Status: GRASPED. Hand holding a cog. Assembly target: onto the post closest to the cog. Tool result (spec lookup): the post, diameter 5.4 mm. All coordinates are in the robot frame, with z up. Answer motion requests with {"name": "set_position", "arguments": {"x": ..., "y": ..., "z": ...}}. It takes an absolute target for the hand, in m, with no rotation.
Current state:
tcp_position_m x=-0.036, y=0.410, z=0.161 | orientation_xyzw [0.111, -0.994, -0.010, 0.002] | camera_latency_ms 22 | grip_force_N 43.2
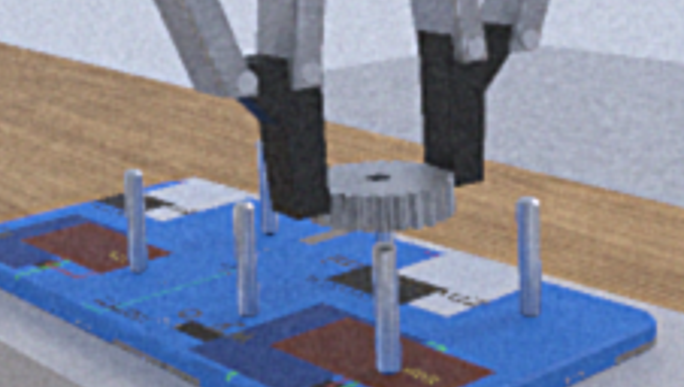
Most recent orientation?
[0.111, -0.994, -0.010, 0.002]
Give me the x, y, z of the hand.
x=-0.036, y=0.410, z=0.161
